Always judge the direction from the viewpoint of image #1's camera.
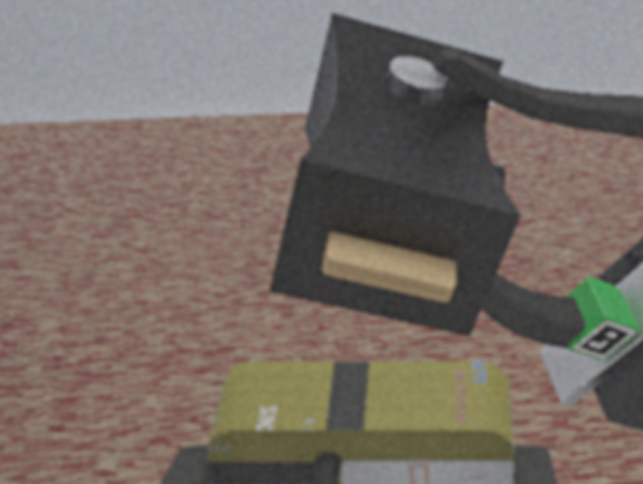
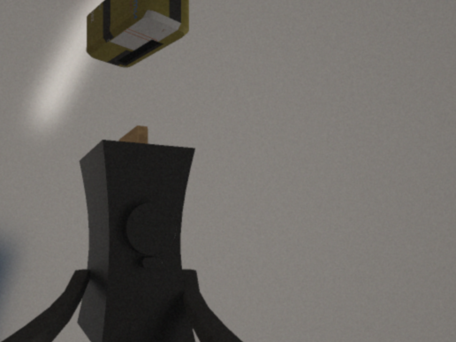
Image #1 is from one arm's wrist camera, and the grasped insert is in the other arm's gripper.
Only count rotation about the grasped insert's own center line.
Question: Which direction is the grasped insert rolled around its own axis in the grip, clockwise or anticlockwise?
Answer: Anticlockwise
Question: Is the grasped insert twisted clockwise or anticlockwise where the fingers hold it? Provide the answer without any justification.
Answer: Anticlockwise
